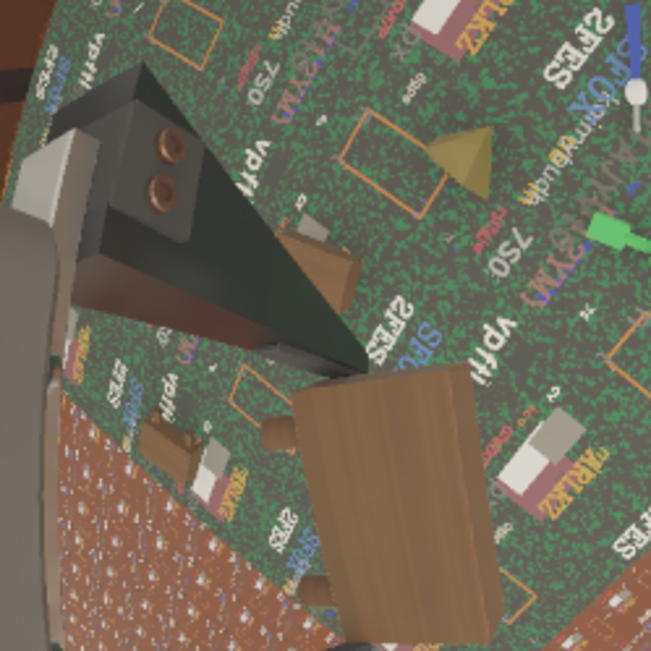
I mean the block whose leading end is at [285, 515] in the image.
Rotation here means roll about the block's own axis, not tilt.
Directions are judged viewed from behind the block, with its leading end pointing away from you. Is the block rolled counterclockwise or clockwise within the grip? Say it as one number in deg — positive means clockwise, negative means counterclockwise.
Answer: -19.3
